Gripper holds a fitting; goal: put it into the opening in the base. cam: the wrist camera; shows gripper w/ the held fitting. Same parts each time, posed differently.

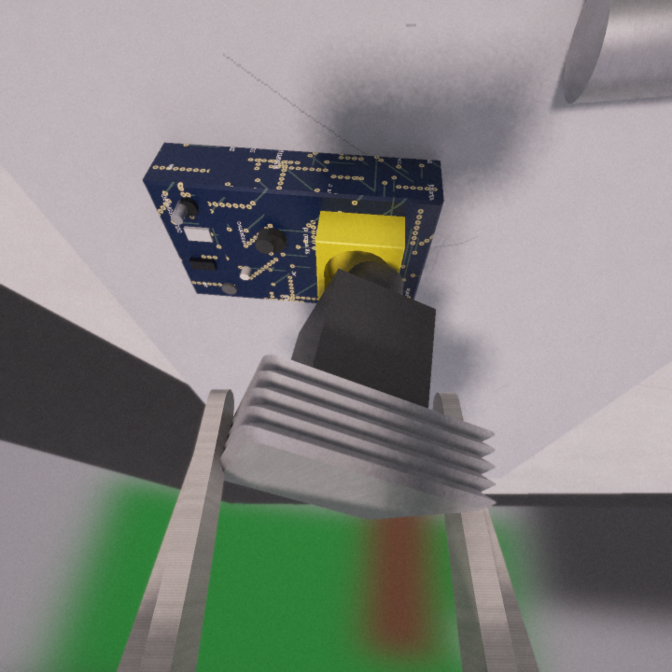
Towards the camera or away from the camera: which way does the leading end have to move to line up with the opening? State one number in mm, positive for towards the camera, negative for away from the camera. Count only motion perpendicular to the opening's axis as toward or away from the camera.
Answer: -1
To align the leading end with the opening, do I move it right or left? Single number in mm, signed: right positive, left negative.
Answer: -3
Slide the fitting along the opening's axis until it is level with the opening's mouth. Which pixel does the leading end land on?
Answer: (366, 286)
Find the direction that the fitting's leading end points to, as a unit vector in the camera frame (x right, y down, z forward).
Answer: [0.20, -0.83, 0.52]
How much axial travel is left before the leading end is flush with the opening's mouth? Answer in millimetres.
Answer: 2 mm

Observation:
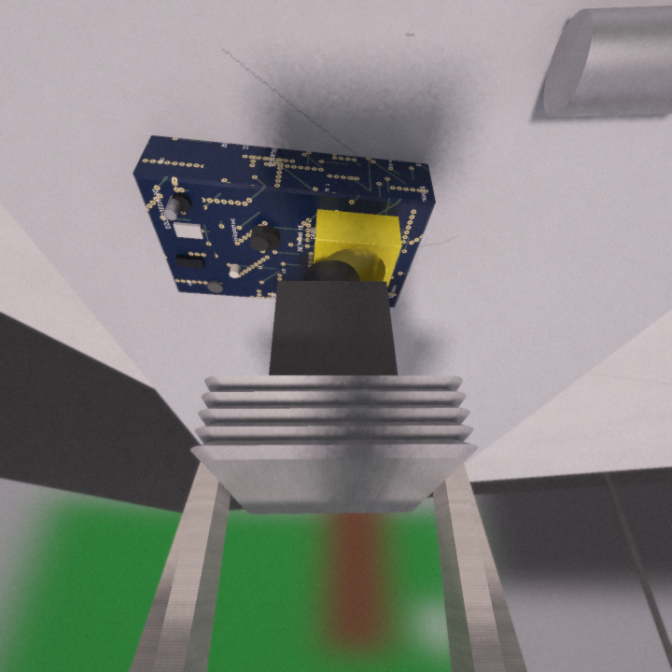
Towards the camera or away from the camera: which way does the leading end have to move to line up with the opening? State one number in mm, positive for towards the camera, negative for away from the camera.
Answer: -2
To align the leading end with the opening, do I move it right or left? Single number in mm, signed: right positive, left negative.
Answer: 6
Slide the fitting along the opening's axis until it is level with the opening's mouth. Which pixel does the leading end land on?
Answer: (331, 280)
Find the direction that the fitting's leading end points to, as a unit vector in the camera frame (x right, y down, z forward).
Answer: [-0.02, -0.83, 0.56]
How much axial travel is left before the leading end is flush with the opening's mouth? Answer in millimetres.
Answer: 5 mm

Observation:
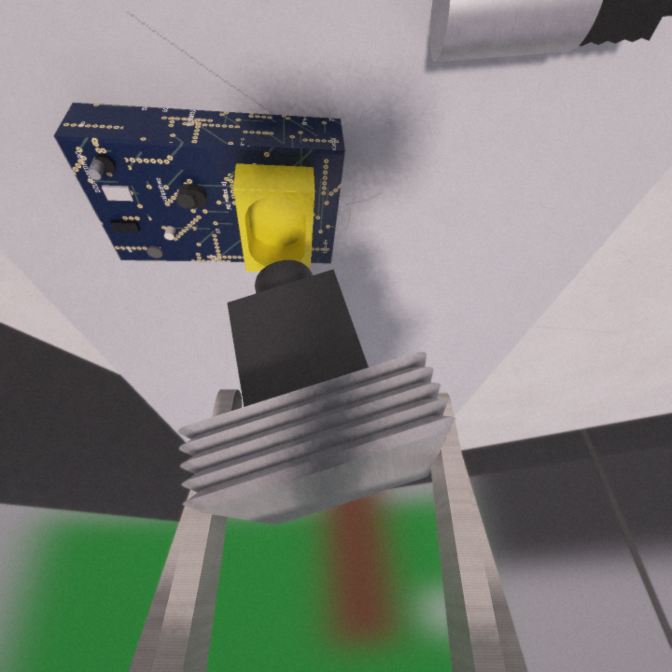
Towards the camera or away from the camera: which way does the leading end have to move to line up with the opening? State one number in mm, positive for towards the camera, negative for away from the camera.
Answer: -2
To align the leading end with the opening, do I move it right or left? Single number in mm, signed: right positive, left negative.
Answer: -4
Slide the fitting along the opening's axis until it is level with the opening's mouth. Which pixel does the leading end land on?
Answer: (288, 231)
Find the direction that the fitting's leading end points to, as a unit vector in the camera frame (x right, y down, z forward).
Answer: [-0.27, -0.83, 0.49]
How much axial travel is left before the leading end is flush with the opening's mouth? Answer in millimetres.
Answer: 27 mm

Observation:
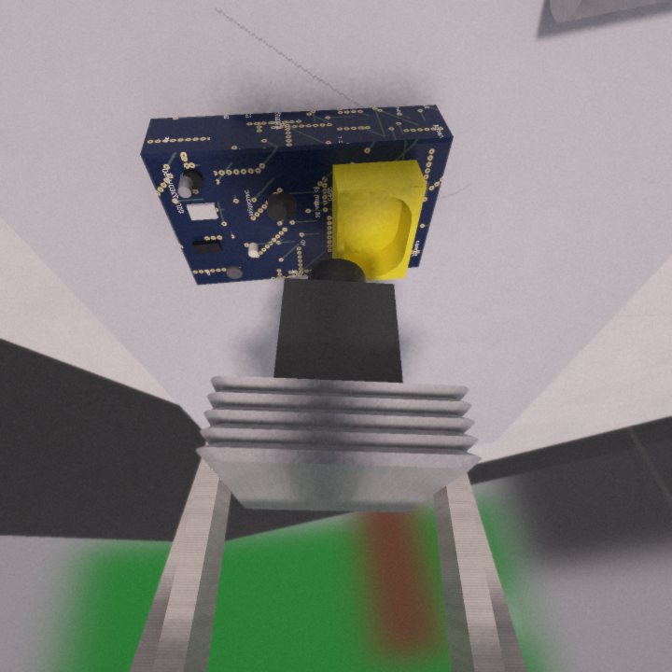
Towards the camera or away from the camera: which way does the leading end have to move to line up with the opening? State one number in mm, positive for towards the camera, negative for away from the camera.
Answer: 6
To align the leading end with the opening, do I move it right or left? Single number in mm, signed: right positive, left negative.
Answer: 16
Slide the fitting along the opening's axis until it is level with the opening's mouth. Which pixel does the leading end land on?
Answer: (331, 264)
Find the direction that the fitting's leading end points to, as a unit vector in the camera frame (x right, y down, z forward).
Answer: [0.01, -0.84, 0.54]
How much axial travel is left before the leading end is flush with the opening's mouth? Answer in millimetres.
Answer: 12 mm

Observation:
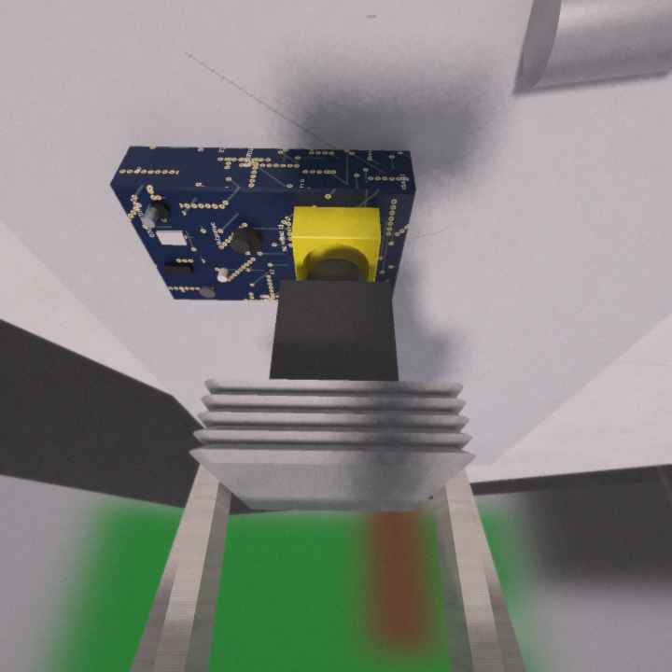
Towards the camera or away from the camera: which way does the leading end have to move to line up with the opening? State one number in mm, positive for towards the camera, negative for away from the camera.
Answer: 0
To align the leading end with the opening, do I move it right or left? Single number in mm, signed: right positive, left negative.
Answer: 0
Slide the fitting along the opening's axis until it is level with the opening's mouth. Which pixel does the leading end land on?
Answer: (335, 282)
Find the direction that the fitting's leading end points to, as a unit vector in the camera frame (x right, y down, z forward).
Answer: [0.01, -0.84, 0.54]
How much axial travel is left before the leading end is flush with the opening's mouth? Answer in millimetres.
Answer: 3 mm

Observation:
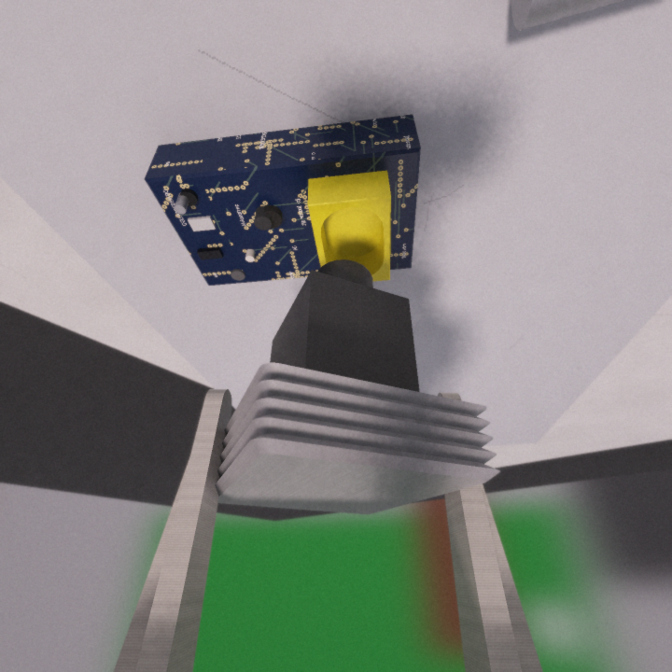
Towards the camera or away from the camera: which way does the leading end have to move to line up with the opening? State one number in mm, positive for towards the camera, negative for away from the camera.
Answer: 1
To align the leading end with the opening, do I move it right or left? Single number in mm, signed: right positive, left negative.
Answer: 7
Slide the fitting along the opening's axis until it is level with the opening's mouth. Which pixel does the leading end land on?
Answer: (334, 249)
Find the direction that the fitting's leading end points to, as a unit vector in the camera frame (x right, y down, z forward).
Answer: [0.01, -0.84, 0.54]
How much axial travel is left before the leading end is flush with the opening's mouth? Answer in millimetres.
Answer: 18 mm

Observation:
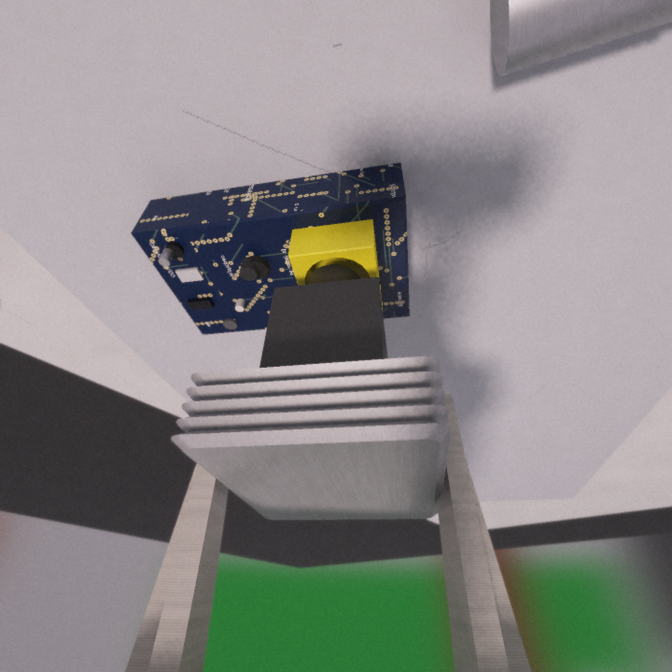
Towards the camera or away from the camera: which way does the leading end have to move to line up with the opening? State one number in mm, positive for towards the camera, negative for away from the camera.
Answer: 0
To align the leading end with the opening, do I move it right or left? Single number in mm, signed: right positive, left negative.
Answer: 1
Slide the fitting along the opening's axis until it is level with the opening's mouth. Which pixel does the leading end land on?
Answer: (338, 297)
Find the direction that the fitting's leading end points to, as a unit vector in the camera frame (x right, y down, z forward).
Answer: [0.03, -0.78, 0.62]
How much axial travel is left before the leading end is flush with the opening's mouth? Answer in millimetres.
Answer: 0 mm

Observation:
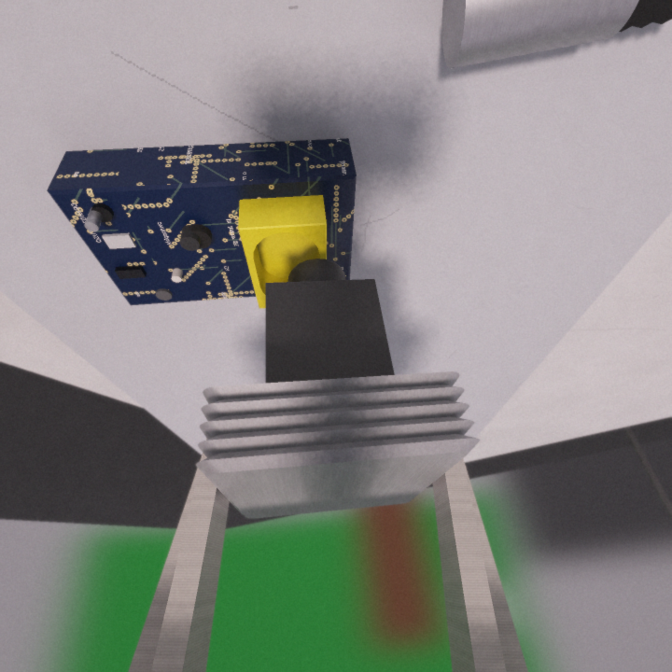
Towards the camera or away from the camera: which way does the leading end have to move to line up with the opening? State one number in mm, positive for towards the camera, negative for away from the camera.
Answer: 0
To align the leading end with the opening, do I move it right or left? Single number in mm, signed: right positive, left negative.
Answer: -8
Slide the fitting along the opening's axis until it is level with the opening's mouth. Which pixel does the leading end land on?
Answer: (314, 270)
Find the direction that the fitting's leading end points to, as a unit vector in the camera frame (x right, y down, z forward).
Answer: [-0.10, -0.84, 0.54]
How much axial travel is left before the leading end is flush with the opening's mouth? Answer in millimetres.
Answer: 9 mm
